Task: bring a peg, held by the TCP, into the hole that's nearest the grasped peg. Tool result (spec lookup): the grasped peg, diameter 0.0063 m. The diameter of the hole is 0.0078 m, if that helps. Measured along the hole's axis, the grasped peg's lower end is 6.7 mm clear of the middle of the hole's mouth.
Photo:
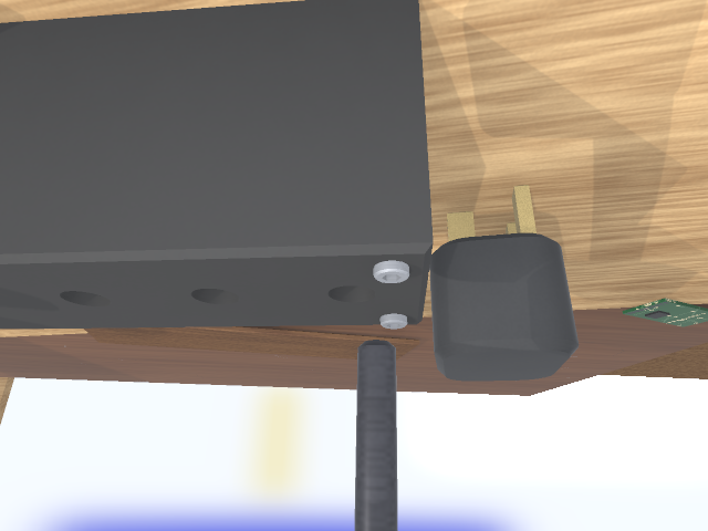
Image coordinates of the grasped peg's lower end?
[376, 342]
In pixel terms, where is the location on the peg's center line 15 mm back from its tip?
[376, 439]
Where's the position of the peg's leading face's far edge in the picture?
[376, 344]
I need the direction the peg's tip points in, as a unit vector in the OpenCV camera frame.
[0.02, -0.94, 0.35]
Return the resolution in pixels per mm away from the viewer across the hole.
2.1
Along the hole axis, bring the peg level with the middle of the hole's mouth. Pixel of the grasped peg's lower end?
[376, 303]
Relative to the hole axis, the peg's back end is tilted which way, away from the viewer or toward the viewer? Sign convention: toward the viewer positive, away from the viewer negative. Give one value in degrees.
-3
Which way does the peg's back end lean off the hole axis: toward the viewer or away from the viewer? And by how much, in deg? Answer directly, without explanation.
3° away
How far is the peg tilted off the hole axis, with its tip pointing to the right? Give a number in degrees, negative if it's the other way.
0
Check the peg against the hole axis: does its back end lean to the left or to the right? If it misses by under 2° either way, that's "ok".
ok
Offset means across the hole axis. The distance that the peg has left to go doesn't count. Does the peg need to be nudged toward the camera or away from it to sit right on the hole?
Toward it
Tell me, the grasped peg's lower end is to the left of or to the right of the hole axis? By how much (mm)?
4 mm right
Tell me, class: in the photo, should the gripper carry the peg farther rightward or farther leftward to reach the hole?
It should carry it farther leftward.
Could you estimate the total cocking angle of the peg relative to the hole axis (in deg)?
3
